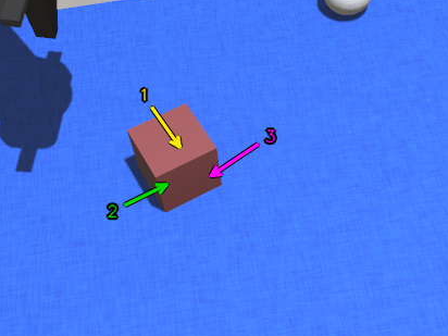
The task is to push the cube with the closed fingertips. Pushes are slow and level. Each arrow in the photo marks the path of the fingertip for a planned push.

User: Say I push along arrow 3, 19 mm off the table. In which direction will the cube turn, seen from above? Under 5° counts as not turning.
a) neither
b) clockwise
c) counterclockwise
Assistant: b

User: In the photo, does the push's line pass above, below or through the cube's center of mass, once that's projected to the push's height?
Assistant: Below it

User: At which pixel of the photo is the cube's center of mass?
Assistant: (175, 158)

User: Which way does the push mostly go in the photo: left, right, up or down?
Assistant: left

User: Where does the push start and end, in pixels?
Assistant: From (257, 144) to (211, 175)
